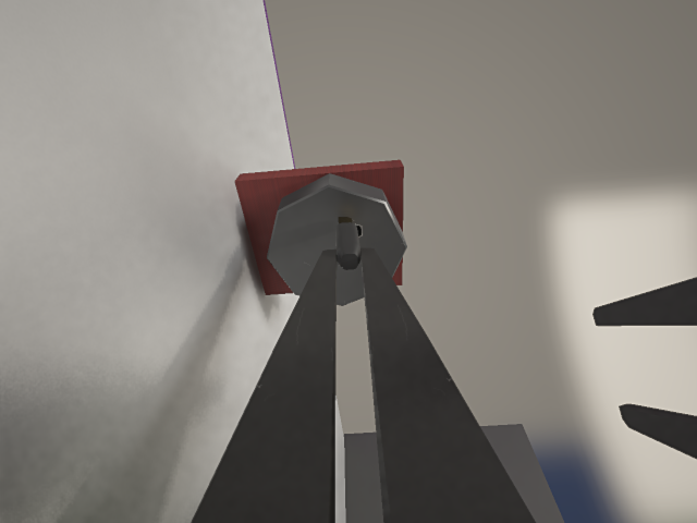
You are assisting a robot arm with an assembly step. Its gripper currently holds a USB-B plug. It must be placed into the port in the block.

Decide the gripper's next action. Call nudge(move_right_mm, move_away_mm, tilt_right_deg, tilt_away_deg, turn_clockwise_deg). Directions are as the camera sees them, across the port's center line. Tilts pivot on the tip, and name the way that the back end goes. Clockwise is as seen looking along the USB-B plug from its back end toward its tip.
nudge(5.0, 6.3, -2, 0, -2)
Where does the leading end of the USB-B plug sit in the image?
[345, 223]
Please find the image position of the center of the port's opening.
[354, 231]
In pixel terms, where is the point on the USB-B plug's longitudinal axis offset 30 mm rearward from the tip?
[348, 251]
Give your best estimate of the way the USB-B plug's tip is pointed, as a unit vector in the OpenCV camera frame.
[-0.05, -0.54, 0.84]
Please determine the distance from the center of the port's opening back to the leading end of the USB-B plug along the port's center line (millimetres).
2 mm
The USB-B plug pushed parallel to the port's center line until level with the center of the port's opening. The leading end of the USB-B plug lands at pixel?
[345, 221]
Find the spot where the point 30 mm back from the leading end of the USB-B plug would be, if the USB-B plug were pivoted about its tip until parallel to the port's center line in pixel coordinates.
[345, 252]
